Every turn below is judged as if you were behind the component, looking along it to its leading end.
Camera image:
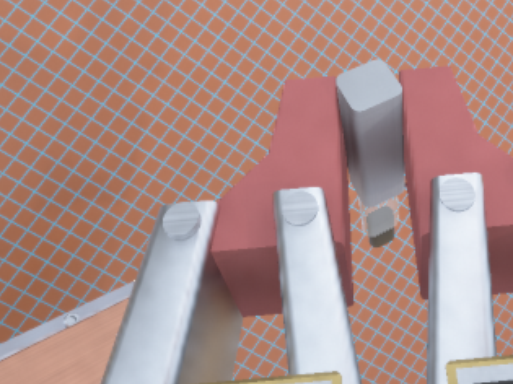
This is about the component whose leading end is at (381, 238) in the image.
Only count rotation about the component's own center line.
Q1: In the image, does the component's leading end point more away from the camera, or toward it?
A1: Away
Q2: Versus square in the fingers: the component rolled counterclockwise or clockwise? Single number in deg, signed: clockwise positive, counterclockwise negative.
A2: -23
